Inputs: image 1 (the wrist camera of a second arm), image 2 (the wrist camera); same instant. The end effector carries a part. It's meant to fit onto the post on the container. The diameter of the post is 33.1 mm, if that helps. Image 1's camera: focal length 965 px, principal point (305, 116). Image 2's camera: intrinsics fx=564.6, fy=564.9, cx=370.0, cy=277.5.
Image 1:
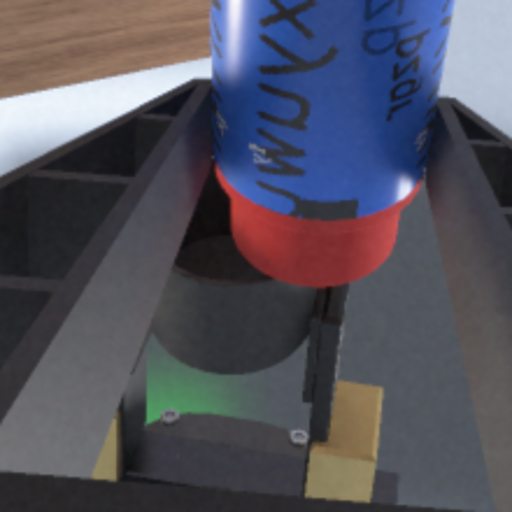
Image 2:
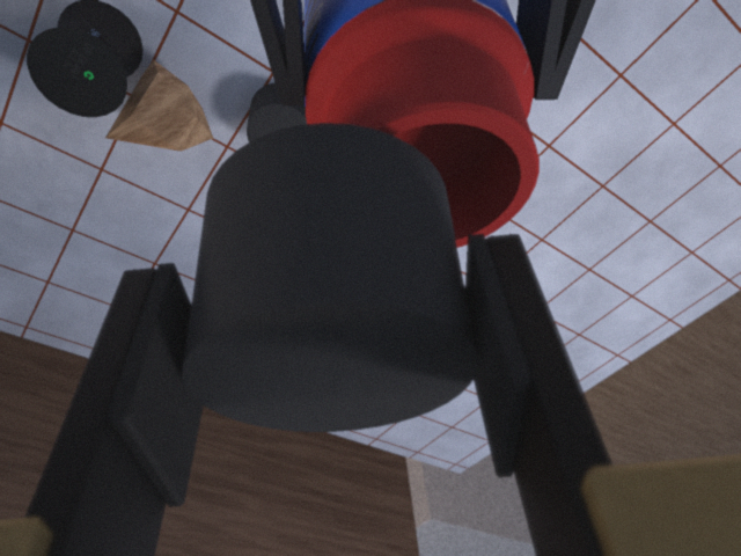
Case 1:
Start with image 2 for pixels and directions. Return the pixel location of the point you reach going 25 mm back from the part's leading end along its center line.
(333, 359)
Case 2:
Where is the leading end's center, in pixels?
(328, 216)
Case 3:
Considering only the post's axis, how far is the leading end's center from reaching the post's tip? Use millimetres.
1.8 mm
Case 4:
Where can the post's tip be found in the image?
(433, 192)
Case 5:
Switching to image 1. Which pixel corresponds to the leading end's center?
(233, 215)
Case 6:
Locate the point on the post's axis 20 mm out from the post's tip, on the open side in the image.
(308, 291)
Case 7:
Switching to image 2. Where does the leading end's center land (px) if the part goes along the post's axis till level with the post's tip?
(328, 207)
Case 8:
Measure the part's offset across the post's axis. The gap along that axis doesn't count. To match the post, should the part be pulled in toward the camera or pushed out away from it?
Pulled in
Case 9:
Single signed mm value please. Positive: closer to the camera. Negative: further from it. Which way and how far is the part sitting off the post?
-0.8
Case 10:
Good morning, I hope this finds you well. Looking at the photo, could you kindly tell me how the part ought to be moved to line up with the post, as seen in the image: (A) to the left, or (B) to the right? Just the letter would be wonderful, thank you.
B
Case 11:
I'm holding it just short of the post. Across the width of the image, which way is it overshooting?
To the left.
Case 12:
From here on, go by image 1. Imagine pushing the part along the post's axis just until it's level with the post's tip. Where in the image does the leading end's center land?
(233, 209)
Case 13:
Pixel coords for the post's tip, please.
(313, 225)
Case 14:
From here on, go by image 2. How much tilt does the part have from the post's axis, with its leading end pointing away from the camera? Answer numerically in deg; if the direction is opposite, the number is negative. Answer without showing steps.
0
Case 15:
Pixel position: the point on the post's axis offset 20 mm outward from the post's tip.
(453, 299)
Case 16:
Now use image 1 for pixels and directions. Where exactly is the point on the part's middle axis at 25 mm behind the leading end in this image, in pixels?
(232, 295)
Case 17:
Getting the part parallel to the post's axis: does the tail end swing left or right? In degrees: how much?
0 deg
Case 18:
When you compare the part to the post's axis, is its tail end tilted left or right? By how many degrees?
0 deg
